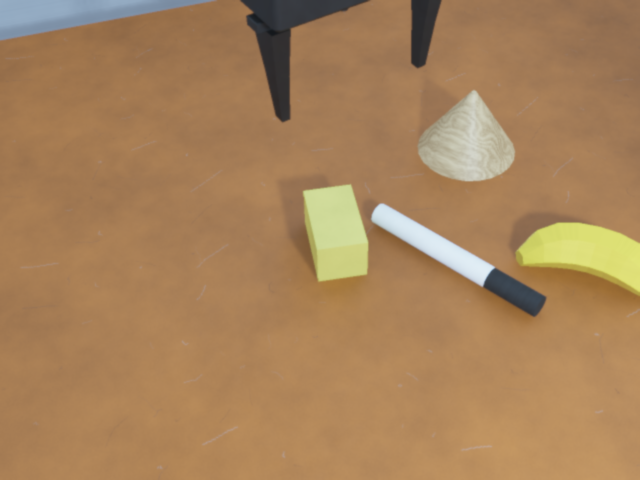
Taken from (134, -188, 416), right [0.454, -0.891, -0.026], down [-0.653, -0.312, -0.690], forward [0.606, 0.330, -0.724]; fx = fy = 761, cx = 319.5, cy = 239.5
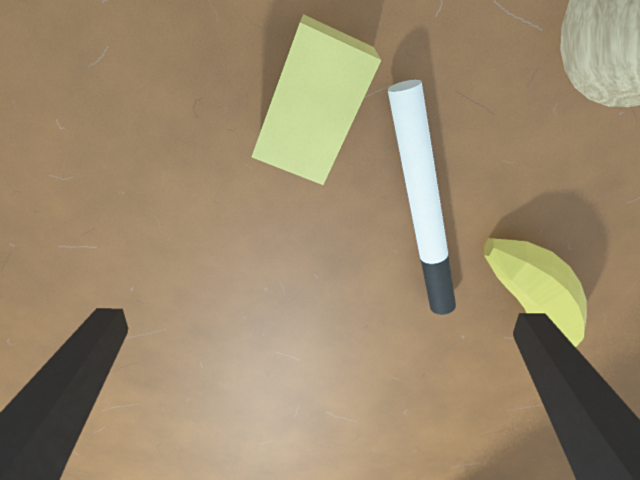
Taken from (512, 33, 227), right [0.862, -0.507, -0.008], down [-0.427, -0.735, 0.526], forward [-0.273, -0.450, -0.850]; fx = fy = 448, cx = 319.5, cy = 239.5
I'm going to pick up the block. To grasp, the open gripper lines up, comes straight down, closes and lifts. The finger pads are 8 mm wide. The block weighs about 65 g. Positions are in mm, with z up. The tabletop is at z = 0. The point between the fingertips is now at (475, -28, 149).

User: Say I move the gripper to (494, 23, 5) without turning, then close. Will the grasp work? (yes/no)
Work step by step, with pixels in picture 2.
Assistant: Open fingertips: (198, 8) and (404, 10)
Their height above the table: 5 mm
Way in: clear.
The fingers overlap it by 28 mm from their tips.
They only catch its edge, so the first finger pushes it aside.
Answer: no

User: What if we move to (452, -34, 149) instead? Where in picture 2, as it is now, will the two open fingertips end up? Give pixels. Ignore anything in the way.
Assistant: (73, 367) and (433, 371)

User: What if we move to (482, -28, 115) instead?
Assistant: (187, 230) and (497, 234)

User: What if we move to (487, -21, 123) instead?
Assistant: (175, 219) and (517, 222)

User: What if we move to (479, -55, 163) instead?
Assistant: (194, 430) and (589, 434)
